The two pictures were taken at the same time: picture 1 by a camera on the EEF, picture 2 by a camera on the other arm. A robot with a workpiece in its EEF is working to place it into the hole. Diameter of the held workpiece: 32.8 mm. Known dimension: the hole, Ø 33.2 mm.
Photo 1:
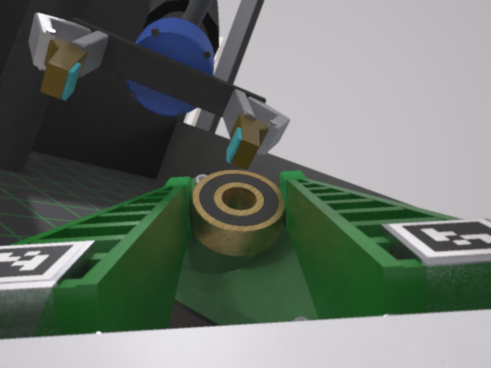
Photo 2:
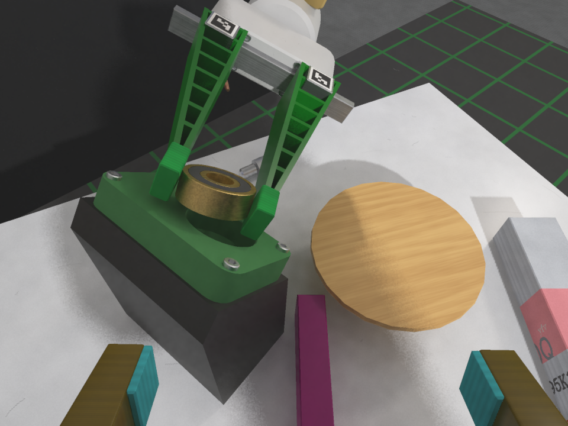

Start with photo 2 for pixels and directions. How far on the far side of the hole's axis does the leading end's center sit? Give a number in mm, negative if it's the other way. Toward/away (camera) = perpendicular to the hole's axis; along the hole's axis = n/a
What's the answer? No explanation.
-1

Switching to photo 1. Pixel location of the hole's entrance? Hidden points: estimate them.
(214, 238)

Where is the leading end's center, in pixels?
(235, 222)

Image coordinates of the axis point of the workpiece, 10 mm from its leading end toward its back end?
(238, 201)

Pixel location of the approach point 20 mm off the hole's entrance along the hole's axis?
(213, 198)

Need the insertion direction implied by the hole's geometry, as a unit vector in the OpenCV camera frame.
[-0.01, 0.78, 0.63]

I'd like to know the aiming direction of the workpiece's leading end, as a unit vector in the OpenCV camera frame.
[-0.11, 0.77, 0.62]

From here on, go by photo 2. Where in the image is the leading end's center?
(212, 203)

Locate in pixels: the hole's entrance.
(222, 225)

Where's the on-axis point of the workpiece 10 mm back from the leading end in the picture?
(219, 182)

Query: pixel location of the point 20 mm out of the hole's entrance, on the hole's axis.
(240, 186)

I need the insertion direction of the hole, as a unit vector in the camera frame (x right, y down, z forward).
[-0.42, 0.86, 0.29]

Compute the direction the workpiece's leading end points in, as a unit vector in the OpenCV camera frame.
[-0.33, 0.89, 0.30]

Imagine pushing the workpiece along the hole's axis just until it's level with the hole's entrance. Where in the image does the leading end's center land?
(205, 219)

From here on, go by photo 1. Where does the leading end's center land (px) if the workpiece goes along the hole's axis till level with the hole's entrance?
(235, 238)
